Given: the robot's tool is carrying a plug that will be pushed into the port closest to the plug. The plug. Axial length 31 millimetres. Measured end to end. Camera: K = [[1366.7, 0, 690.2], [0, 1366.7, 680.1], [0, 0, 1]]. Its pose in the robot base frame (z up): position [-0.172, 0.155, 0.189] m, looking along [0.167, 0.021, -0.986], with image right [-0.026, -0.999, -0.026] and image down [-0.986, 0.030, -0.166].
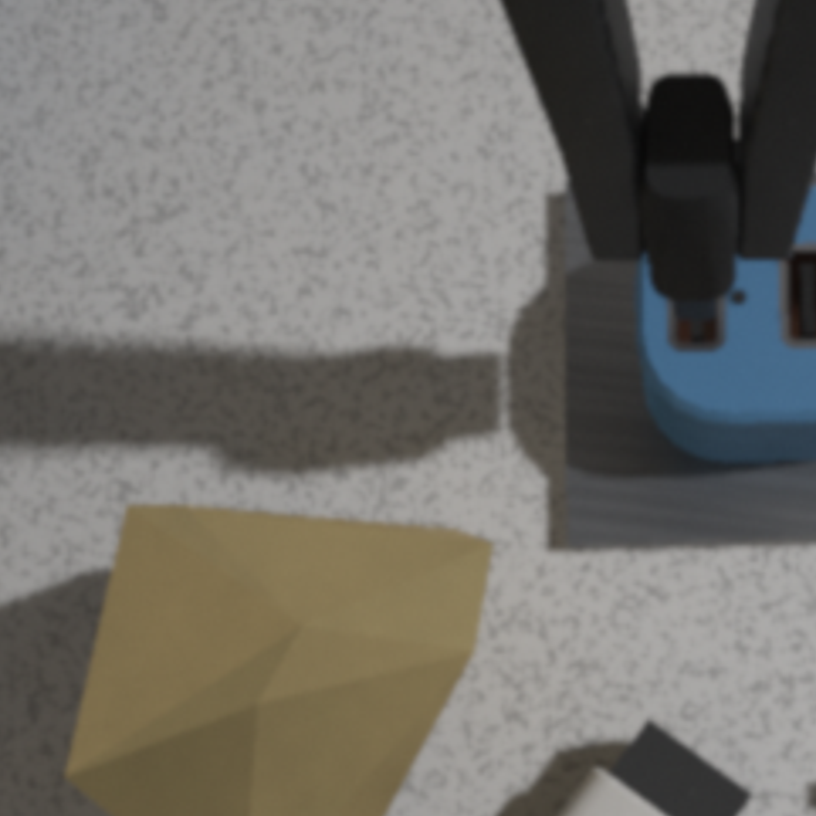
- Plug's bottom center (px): x=694, y=273
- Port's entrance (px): x=696, y=298
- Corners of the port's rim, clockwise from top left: x=673, y=254, x=716, y=253, x=718, y=343, x=675, y=344
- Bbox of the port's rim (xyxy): [673, 253, 718, 344]
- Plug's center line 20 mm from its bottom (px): x=690, y=190
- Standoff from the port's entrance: 9 mm
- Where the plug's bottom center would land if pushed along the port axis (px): x=696, y=307
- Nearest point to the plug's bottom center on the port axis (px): x=694, y=265
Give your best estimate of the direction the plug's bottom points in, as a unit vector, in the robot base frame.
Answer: [0.00, 0.00, -1.00]
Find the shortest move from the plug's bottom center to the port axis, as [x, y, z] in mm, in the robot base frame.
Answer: [1.1, 0.0, 0.0]
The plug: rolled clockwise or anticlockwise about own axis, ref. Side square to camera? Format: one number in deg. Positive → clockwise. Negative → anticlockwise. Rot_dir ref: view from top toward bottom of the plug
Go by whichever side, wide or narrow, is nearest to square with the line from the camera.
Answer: 3
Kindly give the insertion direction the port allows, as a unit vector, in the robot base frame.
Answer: [0.00, 0.00, -1.00]
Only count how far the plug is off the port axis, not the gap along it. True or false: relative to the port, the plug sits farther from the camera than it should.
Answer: False
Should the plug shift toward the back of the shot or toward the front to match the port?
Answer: Toward the back
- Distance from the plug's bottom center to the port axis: 1 mm
